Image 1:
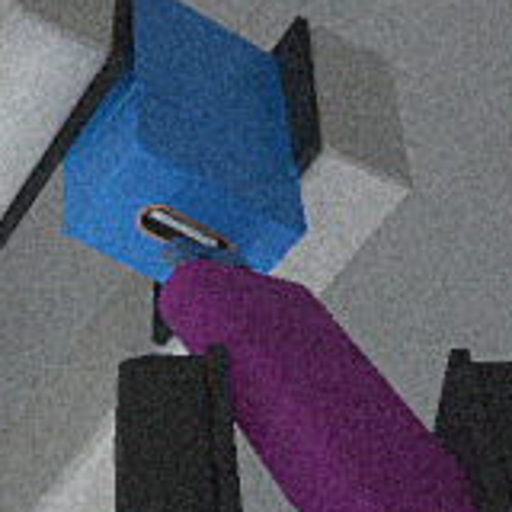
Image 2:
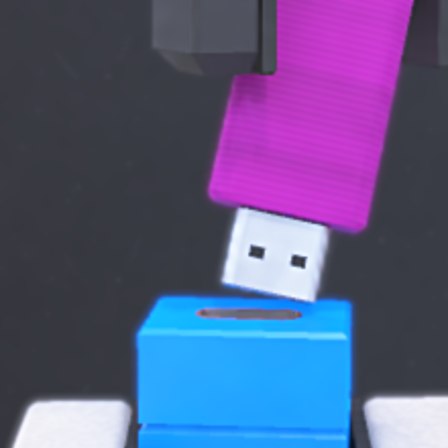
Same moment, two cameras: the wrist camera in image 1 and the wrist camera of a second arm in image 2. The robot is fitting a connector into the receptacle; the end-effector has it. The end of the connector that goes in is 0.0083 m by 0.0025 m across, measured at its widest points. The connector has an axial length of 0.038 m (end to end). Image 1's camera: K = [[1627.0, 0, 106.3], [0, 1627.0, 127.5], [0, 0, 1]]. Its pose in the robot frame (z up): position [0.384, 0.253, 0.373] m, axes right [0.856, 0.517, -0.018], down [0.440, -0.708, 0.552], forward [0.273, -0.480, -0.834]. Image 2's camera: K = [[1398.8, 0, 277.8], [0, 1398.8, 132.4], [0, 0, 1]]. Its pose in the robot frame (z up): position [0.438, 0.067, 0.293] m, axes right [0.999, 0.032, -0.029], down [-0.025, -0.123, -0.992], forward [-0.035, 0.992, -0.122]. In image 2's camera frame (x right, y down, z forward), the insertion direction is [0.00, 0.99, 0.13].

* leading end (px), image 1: (202,256)
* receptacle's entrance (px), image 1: (184,235)
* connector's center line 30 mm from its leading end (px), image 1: (366,471)
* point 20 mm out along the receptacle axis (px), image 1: (197,403)
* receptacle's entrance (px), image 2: (248,314)
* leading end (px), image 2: (268,295)
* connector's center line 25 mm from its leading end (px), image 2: (328,18)
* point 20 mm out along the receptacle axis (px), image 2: (249,83)
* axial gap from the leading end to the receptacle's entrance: 1.7 mm
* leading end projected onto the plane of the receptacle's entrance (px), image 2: (268,314)
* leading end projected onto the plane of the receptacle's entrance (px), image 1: (200,243)
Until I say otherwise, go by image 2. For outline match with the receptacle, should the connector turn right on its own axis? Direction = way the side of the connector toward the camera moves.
no
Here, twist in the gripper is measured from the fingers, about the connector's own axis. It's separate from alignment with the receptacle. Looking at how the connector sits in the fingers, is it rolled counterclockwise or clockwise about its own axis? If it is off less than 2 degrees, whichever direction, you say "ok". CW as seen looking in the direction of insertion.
clockwise
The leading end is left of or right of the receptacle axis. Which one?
right
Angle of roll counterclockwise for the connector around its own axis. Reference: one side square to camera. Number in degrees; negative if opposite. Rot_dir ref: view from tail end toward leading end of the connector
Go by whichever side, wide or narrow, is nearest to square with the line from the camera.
4
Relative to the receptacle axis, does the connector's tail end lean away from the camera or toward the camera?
away
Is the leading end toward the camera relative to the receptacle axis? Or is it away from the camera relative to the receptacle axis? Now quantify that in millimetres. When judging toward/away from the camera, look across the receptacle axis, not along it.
toward, 0.1 mm
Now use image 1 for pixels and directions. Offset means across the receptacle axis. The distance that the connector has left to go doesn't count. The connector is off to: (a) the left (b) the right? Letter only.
b
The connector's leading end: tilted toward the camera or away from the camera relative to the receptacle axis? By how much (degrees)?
away, 6 degrees
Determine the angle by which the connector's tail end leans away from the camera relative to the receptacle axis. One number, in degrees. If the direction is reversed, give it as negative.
-6
